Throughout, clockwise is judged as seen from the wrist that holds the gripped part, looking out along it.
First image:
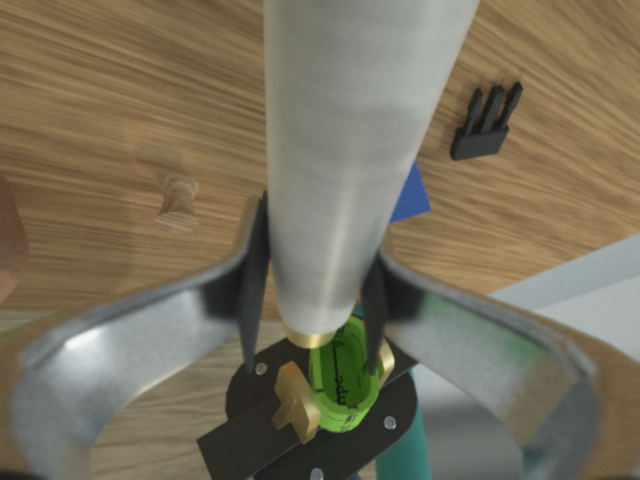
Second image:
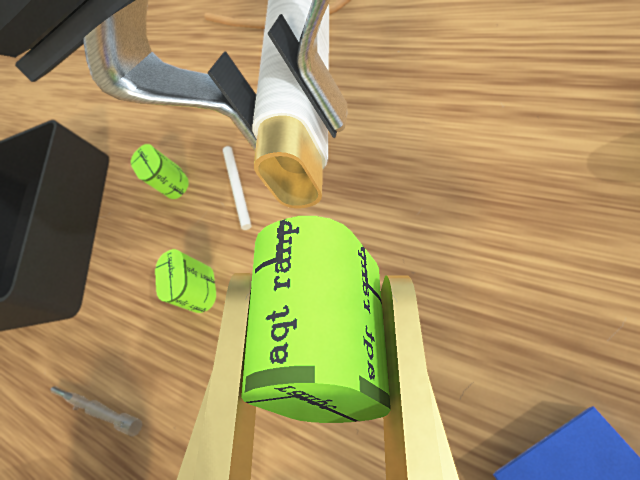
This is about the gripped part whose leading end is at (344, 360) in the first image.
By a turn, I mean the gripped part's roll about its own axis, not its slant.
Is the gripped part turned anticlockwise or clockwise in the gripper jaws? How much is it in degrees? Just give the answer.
anticlockwise, 27°
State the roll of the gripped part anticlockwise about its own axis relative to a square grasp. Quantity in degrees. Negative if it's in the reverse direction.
27
